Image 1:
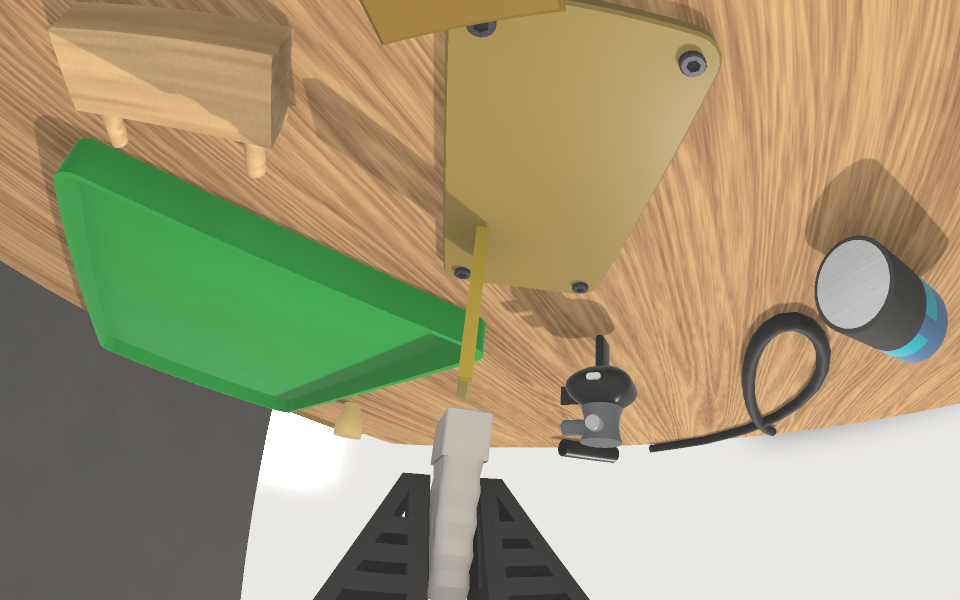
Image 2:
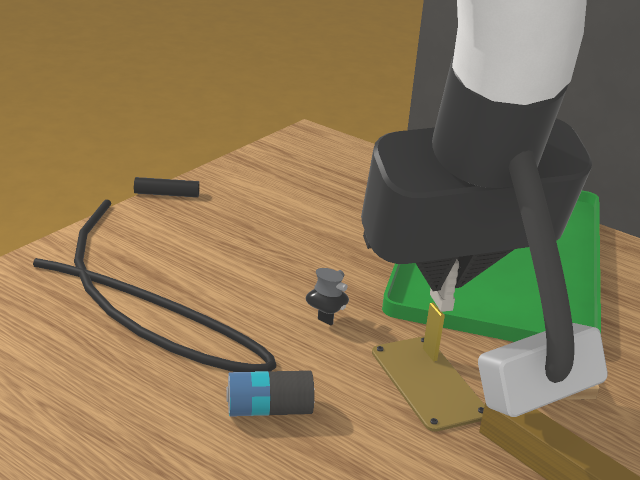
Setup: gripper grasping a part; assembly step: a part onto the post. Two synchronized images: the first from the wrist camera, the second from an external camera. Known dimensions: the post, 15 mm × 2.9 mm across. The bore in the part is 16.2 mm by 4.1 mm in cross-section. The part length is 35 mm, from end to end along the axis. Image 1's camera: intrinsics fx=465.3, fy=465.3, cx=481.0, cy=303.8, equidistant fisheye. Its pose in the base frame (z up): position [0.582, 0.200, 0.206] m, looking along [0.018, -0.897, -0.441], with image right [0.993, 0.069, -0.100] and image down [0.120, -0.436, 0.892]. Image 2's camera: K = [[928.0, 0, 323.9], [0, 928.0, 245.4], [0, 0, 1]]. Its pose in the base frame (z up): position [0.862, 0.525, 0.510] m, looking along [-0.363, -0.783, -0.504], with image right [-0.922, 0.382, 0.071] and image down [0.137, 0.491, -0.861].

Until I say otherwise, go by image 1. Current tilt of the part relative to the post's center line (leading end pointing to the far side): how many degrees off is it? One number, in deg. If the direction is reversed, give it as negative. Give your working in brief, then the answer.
Leading end at [462, 419]
30 mm back along its center line: [443, 568]
If it were straight, that would be at [444, 568]
The difference has a component of 0.0 px to the near side
At about 0.58 px/mm, that's 0.0 / 0.58 = 0.0 mm
Its tail end leans asin(0.0 / 30) = 0° that way
Answer: 0

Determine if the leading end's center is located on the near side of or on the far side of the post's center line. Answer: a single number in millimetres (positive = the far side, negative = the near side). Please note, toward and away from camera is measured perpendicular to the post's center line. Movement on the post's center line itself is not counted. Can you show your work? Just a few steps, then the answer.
Image 1: leading end at [462, 419], post at [463, 390]
Image 2: leading end at [441, 302], post at [437, 308]
Let g be the gap along the axis, d the offset away from image 1's camera, and s the offset to the right in image 1
s ≈ 0.4 mm
In image 1 it looks 5.9 mm out along the axis: 0.96 g + 0.27 d = 5.9
In image 2 it looks 1.8 mm across the axis (right is positive): -0.56 d - 0.83 s = 1.8
Solving: g = 7.2 mm, d = -3.8 mm
Answer: -3.8

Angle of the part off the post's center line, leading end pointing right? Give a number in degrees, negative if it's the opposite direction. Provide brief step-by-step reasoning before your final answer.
Leading end at [462, 419]
30 mm back along its center line: [443, 568]
If it were straight, that would be at [444, 568]
The difference has a component of 1.2 px left
At about 5.3 px/mm, that's 1.2 / 5.3 = 0.2 mm
Its tail end leans asin(0.2 / 30) = 0° that way
Answer: 0

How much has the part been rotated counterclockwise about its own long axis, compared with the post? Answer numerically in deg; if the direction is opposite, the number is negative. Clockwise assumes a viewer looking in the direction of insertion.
-8

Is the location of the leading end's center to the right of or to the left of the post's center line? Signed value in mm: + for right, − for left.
0.4

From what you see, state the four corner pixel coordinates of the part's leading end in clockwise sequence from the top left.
[448, 405], [494, 412], [473, 430], [435, 424]

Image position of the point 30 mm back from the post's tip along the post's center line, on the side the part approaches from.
[447, 531]

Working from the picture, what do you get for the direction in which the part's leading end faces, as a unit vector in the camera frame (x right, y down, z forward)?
[0.11, -0.89, 0.44]

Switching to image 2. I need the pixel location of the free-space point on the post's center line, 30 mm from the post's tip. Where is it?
[443, 268]

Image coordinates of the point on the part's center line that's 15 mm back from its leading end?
[444, 282]

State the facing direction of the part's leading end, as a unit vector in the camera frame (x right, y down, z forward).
[-0.08, 0.86, 0.50]

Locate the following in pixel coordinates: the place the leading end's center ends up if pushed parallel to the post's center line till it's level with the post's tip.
[439, 311]

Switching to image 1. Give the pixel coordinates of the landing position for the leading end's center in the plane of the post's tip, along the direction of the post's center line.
[466, 385]
